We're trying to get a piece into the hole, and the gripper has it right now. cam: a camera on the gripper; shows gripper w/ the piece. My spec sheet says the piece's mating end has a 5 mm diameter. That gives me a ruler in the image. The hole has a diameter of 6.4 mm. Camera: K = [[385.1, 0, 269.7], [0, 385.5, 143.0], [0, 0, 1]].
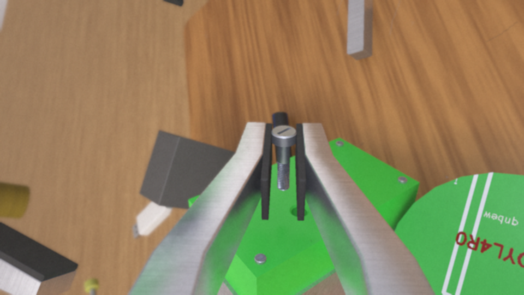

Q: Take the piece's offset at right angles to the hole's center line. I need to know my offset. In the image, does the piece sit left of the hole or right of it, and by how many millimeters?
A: Left of it, 7 mm

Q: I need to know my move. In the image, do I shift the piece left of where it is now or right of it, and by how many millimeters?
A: Right of it, 7 mm
